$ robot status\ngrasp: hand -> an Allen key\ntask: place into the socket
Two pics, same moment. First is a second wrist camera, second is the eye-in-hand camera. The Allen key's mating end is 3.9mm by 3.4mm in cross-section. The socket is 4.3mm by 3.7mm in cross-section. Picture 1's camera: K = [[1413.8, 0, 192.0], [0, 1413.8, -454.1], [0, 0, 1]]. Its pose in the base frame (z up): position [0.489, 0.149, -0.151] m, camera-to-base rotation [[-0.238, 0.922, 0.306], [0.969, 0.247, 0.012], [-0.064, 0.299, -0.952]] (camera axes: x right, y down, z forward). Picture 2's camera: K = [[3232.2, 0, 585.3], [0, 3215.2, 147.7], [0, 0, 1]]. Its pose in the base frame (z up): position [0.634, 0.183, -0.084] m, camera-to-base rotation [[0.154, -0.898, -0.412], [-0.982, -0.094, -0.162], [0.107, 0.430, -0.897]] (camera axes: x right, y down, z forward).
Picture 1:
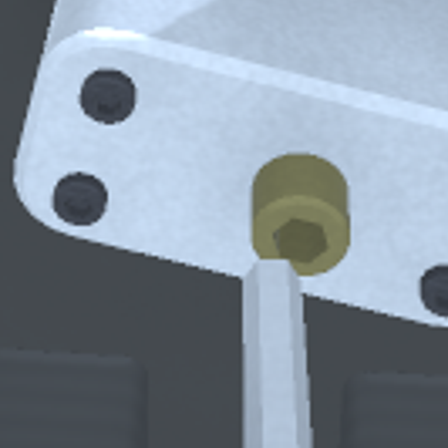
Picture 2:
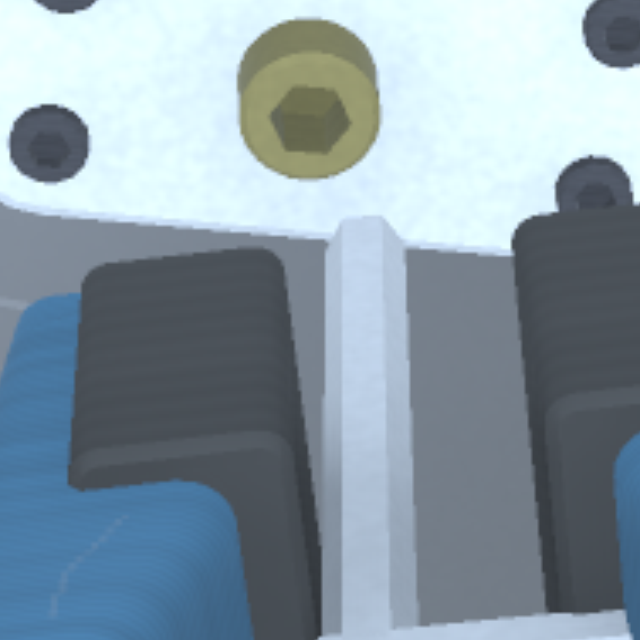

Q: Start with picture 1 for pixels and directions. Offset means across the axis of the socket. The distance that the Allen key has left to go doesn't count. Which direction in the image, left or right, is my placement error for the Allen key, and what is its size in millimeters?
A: Left, 2.0 mm
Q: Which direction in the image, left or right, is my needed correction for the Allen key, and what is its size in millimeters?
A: Right, 2.0 mm
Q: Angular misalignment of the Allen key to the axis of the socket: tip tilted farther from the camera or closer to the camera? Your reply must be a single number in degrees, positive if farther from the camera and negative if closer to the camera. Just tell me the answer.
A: 1
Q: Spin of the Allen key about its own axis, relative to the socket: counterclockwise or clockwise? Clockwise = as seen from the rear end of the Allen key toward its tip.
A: Counterclockwise
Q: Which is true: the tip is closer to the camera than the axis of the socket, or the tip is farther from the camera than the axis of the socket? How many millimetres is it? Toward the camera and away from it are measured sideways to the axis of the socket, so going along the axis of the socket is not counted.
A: Closer, 3.8 mm
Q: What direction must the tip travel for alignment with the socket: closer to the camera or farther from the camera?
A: Farther
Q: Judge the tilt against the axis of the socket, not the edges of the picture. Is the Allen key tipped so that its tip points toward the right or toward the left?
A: Its tip points toward the left.
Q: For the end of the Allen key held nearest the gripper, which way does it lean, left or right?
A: right
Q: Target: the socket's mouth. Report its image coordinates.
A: (300, 241)
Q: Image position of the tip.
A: (271, 277)
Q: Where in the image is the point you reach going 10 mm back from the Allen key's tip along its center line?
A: (276, 407)
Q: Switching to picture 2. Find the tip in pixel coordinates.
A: (365, 244)
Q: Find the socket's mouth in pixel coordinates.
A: (310, 120)
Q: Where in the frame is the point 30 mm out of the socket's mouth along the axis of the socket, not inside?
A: (331, 413)
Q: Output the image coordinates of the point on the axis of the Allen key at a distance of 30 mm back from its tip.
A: (369, 584)
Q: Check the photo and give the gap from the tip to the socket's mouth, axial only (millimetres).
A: 7.3 mm
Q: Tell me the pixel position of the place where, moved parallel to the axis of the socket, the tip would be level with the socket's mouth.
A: (358, 180)
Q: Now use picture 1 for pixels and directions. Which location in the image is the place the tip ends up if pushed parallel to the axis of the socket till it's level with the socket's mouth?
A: (272, 197)
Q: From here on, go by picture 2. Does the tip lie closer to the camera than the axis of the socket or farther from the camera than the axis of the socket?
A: Farther
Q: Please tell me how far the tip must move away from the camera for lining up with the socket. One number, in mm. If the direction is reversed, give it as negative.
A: -3.7
